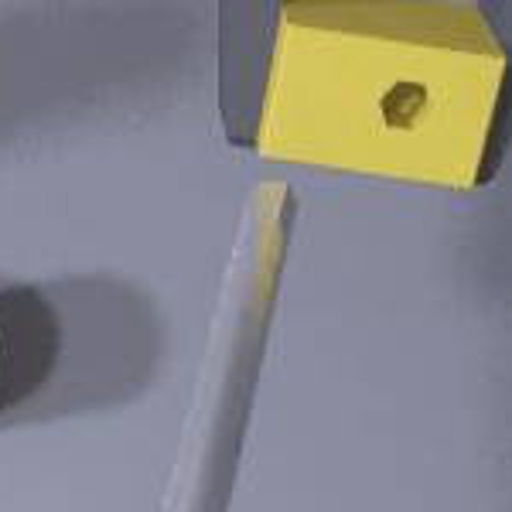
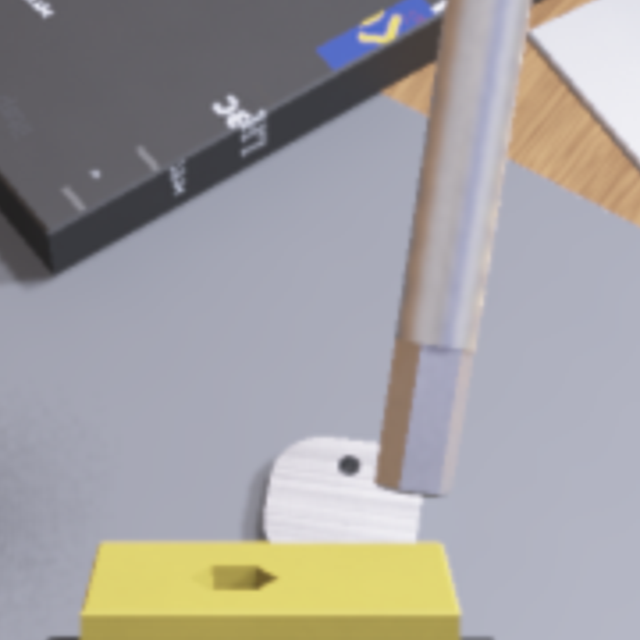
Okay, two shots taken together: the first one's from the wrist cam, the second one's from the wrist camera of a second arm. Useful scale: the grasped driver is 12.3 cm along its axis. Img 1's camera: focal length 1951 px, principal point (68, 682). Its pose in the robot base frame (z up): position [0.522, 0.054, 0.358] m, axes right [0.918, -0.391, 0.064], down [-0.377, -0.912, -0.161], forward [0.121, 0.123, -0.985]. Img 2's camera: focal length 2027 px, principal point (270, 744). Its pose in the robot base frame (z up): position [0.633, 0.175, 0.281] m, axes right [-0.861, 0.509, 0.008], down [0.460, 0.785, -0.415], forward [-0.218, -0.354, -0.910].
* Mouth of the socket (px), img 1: (405, 105)
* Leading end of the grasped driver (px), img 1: (272, 200)
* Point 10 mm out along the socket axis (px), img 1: (416, 134)
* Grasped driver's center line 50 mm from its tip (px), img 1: (208, 459)
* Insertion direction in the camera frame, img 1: [0.03, -0.54, 0.84]
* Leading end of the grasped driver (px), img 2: (411, 492)
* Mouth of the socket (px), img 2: (233, 578)
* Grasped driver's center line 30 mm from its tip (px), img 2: (483, 30)
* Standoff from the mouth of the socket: 2 mm
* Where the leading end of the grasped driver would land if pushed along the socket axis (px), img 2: (411, 525)
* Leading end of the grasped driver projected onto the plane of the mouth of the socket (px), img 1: (271, 193)
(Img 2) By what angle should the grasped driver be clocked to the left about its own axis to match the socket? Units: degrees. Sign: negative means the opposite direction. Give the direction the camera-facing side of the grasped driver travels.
+6
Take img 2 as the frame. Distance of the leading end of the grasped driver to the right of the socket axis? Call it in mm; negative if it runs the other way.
+12
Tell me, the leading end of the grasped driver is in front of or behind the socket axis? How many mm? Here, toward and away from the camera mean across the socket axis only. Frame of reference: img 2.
Behind, 12 mm
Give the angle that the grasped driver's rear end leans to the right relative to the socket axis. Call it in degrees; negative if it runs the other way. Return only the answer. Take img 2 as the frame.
+8
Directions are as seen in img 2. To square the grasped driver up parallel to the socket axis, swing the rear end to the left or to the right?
Left
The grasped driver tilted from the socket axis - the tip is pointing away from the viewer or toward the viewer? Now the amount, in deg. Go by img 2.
Toward, 9°
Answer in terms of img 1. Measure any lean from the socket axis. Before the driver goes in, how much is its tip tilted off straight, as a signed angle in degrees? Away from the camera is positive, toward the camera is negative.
-4°
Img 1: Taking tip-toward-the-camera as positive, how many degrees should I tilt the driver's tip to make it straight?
-4 degrees
